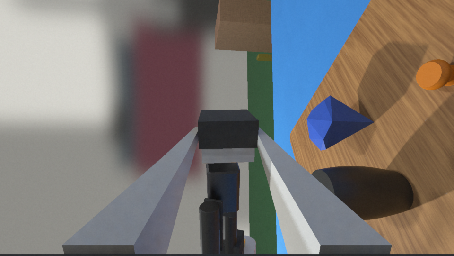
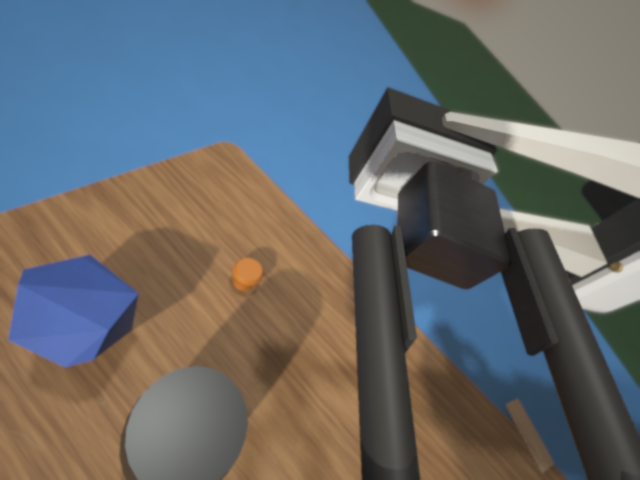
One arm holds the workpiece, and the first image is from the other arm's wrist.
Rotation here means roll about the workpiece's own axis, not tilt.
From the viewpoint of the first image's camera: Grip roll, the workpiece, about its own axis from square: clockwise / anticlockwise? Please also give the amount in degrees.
Anticlockwise, 22 deg

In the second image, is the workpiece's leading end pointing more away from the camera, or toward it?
Away
